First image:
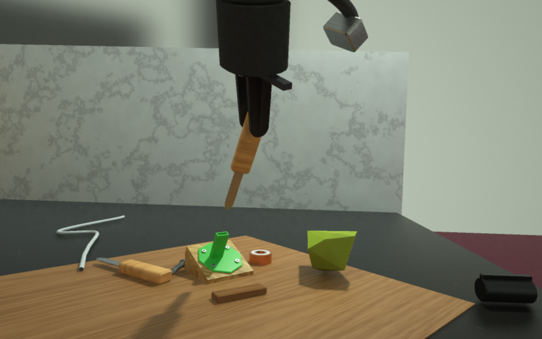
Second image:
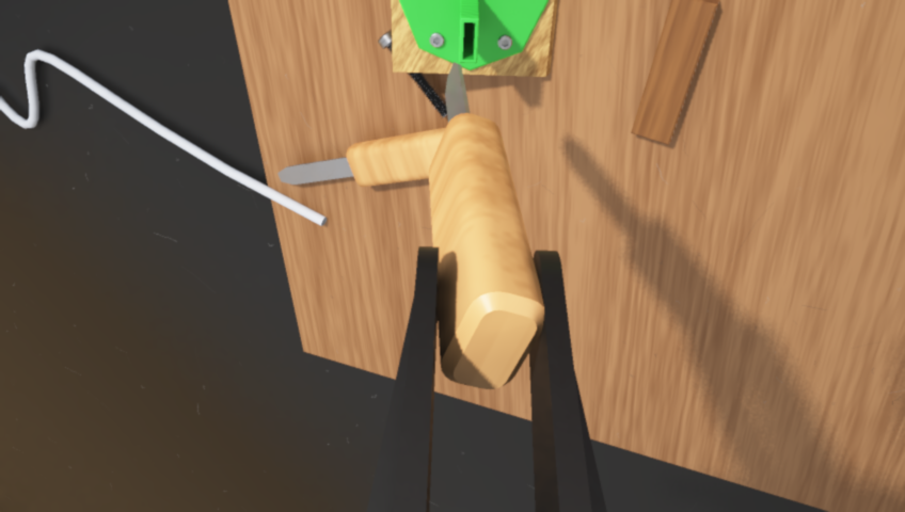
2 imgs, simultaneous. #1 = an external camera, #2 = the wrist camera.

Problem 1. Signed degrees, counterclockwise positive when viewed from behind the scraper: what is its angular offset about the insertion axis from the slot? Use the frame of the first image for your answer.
-20
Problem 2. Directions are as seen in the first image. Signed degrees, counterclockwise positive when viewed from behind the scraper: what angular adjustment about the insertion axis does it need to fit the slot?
+20
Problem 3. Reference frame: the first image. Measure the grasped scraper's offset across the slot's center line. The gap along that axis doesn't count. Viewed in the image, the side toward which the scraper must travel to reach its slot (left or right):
Right
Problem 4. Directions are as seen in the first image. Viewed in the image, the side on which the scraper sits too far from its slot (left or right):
Left
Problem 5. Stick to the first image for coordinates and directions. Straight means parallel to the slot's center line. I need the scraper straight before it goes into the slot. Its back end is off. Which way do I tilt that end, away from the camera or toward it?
Away from the camera.
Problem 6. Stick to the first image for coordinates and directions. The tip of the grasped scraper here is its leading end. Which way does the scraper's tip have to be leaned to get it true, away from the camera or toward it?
Toward
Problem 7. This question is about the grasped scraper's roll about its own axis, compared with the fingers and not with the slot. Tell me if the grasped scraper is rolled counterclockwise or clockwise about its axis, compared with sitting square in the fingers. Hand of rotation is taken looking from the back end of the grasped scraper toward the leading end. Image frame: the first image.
clockwise
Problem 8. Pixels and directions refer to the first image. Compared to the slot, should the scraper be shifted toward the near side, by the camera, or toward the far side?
Toward the near side, 5.0 mm.
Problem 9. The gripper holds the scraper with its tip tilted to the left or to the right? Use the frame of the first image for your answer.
The tip is tilted to the left.
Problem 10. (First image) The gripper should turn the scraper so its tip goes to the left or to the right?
So the tip goes to the right.
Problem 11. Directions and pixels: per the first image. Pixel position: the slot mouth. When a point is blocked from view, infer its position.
(222, 233)
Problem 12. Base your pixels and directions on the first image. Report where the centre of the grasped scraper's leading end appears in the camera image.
(227, 209)
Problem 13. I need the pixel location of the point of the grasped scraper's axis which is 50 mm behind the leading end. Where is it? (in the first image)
(239, 172)
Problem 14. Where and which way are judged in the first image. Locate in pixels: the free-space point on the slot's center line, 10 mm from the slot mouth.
(224, 226)
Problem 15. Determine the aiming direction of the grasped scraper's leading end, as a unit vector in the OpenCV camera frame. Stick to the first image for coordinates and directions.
[-0.31, 0.85, 0.43]
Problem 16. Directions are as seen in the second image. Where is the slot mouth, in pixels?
(468, 41)
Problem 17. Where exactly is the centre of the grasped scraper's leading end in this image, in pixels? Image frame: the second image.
(451, 69)
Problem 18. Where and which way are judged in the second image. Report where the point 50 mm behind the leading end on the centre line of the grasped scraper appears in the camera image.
(463, 146)
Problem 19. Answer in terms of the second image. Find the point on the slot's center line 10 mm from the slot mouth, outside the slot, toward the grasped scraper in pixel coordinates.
(468, 51)
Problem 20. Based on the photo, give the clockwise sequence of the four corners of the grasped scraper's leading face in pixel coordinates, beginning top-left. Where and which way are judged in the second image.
(453, 61), (455, 62), (449, 77), (447, 76)
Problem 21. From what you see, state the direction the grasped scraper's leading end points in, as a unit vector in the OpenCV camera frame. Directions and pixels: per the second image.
[-0.06, -0.57, 0.82]
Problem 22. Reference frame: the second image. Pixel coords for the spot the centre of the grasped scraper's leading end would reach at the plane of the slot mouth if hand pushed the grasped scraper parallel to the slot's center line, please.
(453, 37)
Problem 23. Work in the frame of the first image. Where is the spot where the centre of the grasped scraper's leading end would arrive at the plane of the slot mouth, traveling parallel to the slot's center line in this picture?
(221, 230)
